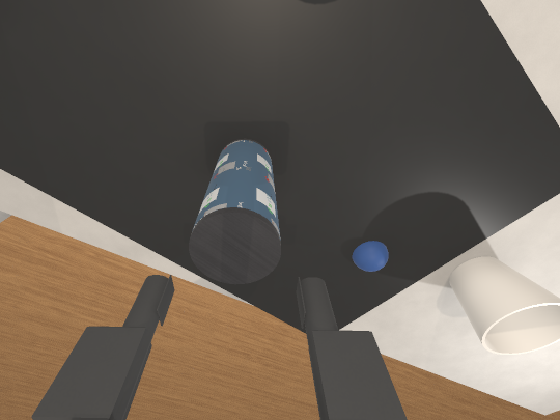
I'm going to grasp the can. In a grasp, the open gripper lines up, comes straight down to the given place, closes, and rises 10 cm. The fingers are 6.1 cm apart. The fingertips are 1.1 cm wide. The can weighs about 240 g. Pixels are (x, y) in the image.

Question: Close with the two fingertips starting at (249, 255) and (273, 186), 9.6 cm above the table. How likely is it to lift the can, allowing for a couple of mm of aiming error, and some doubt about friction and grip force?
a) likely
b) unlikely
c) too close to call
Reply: c
